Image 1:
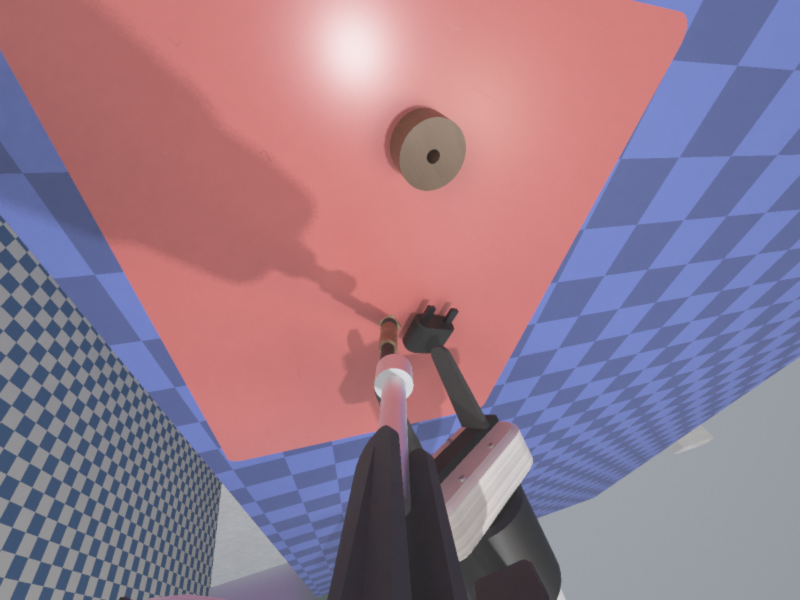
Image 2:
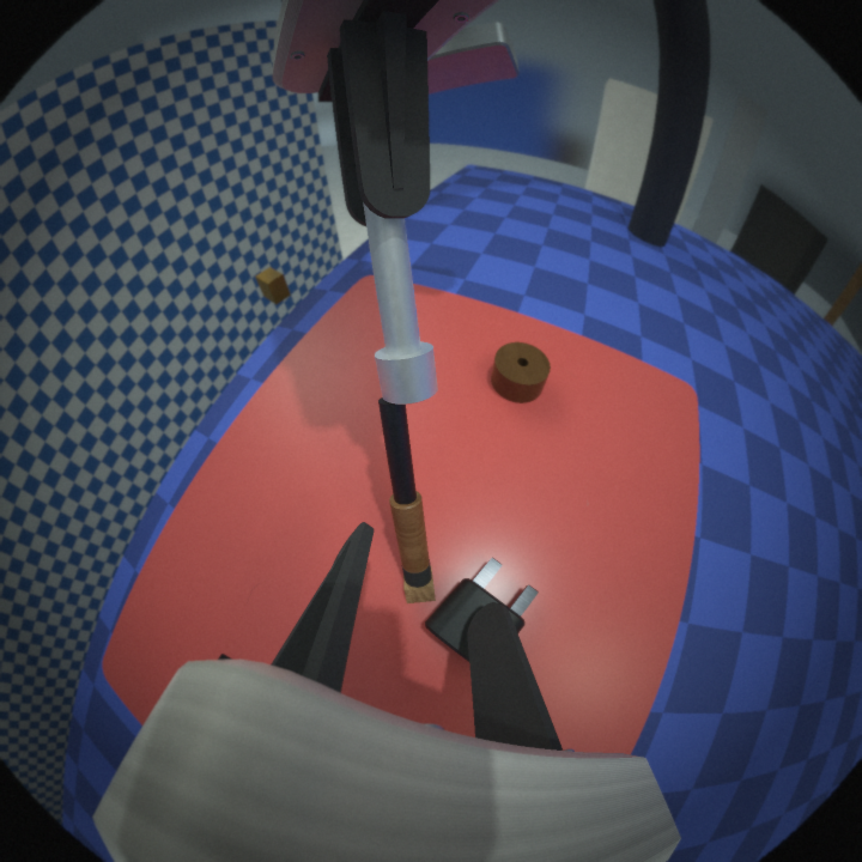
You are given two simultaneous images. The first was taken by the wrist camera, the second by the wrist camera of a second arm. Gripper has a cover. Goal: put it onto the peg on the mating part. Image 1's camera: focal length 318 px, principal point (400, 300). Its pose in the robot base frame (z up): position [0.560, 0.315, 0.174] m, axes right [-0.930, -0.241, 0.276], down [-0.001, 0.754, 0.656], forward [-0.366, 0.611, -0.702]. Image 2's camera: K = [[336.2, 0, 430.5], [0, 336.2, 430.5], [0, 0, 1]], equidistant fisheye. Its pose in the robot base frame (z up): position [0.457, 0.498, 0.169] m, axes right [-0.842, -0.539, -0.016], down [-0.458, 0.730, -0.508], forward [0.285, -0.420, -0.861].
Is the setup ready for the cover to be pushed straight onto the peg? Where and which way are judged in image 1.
No. Tilt the cover's rear end 4° toward the camera, pivoting on its leading end. Move the cover 4.0 mm left and 5.5 mm away from the camera. Then slide it straight on.
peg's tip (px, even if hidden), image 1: (386, 378)
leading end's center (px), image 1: (394, 369)
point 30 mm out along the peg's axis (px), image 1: (384, 410)
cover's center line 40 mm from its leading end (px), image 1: (393, 420)
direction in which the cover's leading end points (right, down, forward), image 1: [-0.01, -0.30, 0.95]
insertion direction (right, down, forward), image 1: [-0.02, -0.24, 0.97]
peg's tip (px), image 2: (391, 399)
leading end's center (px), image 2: (410, 392)
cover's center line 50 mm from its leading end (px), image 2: (387, 239)
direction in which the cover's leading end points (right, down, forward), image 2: [0.11, 0.86, 0.50]
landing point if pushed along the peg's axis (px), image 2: (410, 394)
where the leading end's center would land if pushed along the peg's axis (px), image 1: (394, 369)
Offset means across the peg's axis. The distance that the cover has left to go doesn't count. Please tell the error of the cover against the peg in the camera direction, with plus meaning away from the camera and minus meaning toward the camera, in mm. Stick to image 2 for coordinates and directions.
+2.4 mm
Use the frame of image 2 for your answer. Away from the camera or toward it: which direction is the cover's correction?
Toward the camera.
